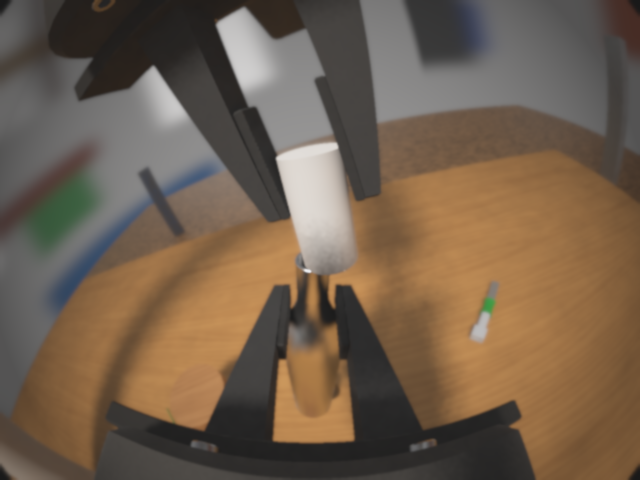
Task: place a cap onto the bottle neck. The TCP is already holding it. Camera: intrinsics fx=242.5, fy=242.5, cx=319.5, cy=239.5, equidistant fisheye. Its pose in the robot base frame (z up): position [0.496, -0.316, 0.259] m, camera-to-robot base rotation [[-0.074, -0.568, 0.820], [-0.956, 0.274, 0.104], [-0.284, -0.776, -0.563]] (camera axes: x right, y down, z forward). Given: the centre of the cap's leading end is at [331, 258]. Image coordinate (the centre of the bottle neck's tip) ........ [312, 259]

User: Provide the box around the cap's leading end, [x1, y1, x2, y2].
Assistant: [305, 243, 358, 275]
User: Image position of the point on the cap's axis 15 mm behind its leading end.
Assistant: [320, 206]
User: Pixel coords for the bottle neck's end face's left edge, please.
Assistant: [295, 258]
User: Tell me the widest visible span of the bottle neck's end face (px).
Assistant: 36 px
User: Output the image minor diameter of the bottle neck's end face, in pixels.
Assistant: 23 px
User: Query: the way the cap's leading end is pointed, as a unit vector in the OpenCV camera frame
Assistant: [0.19, 0.84, 0.50]
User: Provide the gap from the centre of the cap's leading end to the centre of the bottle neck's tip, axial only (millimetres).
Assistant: 3.1 mm
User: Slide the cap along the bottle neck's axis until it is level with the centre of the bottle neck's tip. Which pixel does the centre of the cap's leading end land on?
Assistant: [330, 267]
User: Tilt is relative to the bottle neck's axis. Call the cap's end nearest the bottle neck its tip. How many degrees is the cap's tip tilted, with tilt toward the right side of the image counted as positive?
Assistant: 12°
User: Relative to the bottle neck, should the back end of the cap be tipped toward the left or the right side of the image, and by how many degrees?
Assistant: Toward the right side, 12 degrees
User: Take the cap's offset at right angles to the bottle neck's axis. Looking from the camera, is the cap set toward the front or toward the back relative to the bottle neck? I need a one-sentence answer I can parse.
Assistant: It is set toward the front.
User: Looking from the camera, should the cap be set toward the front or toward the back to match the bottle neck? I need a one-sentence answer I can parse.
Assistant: It should be set toward the back.
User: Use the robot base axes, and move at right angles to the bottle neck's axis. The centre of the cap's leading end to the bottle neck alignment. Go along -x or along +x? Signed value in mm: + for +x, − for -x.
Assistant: 3.6
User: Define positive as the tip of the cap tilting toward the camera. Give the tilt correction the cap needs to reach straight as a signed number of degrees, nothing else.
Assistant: -4
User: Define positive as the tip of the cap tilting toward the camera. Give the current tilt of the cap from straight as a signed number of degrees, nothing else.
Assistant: 4
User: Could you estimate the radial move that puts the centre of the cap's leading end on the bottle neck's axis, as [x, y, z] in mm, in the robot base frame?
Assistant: [3.6, 4.4, 1.4]
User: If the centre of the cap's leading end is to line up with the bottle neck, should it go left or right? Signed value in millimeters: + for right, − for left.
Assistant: -5.0
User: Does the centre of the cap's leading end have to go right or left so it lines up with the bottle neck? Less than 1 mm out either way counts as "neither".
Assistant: Left
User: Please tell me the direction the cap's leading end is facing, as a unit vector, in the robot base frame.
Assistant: [-0.08, 0.10, -0.99]
